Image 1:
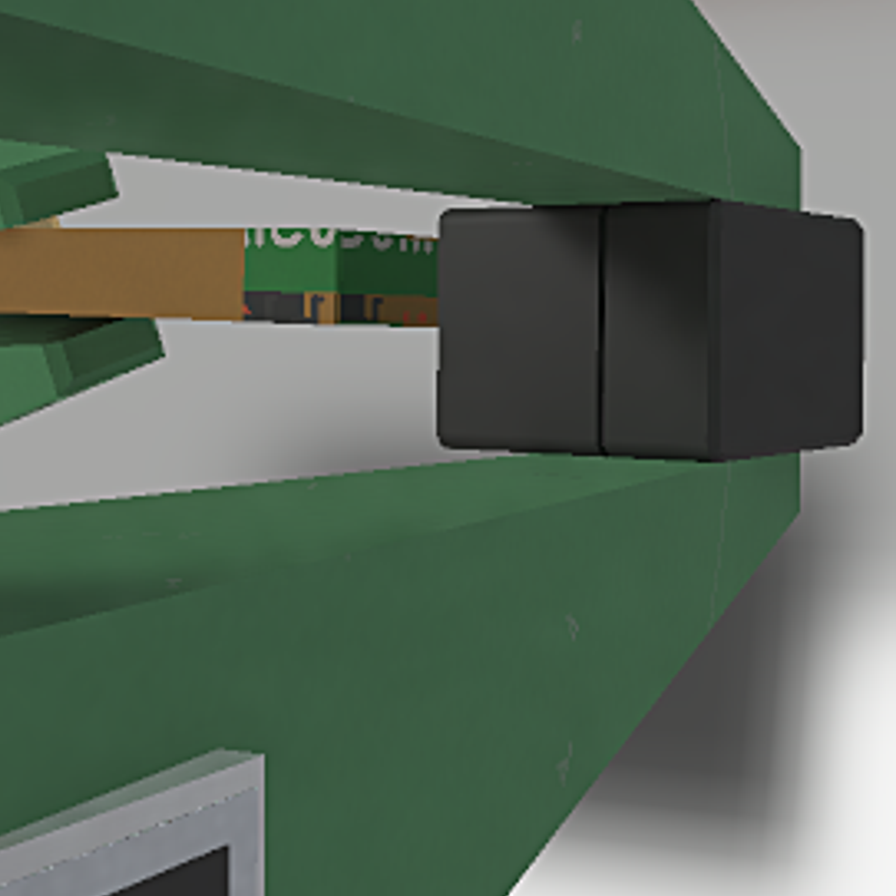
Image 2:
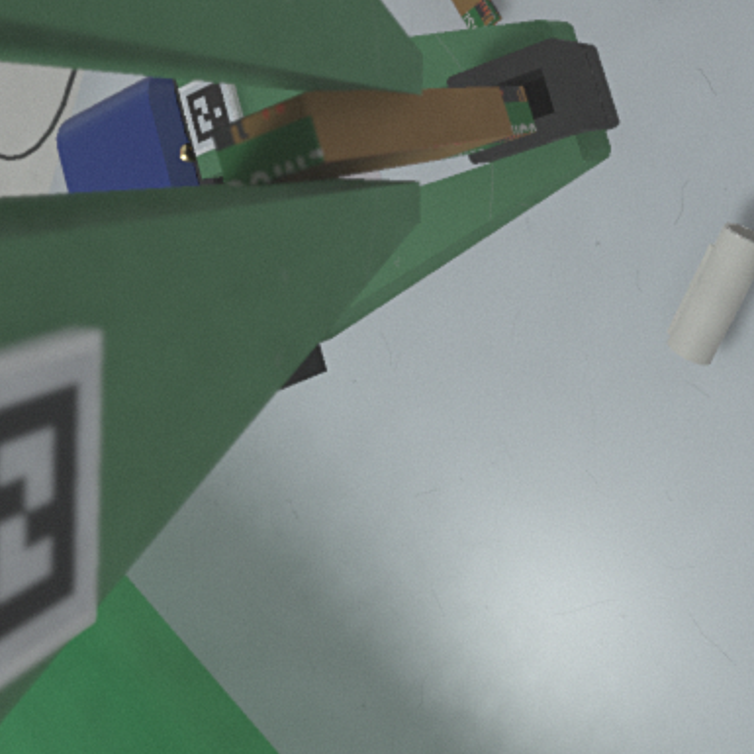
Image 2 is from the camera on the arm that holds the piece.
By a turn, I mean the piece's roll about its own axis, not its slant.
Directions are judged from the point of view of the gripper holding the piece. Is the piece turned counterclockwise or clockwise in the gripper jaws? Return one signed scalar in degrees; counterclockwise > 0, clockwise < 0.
19
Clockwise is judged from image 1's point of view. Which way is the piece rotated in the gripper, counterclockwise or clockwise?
Clockwise
